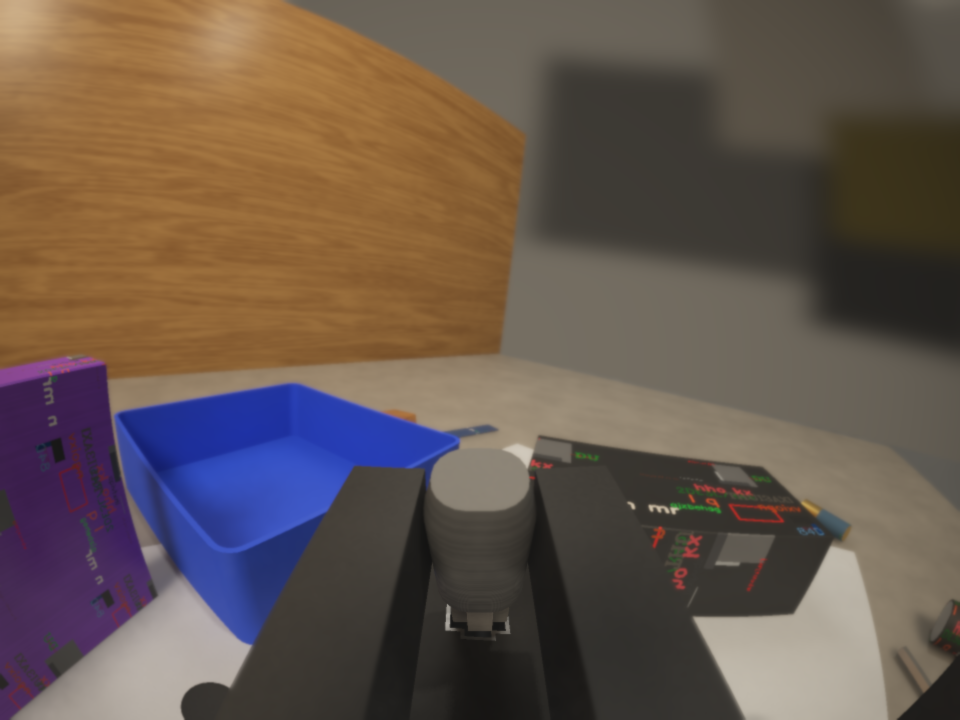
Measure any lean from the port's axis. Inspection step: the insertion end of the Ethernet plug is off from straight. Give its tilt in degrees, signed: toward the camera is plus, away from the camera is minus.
-23°

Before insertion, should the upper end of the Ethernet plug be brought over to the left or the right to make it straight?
right

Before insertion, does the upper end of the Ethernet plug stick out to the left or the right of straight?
left
